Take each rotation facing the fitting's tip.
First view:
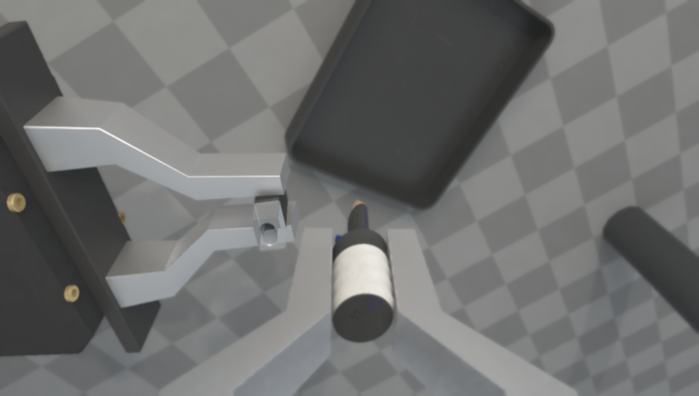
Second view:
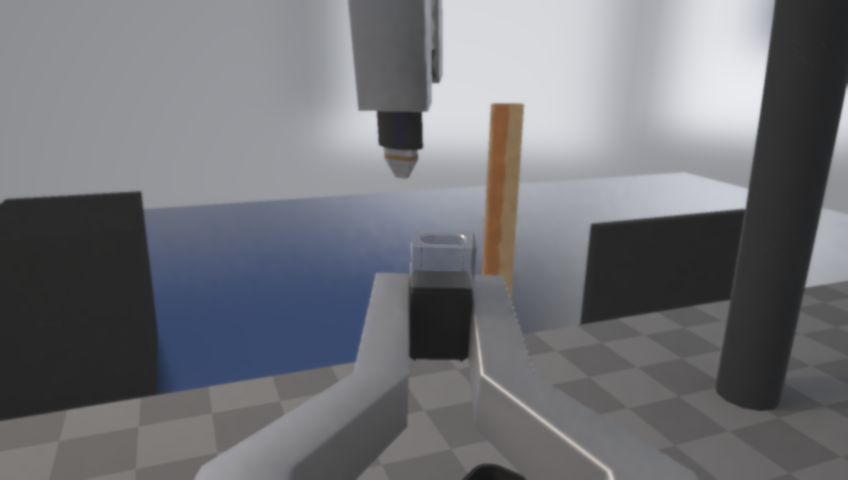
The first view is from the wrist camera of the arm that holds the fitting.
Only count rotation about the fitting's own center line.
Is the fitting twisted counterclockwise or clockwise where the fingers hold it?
counterclockwise
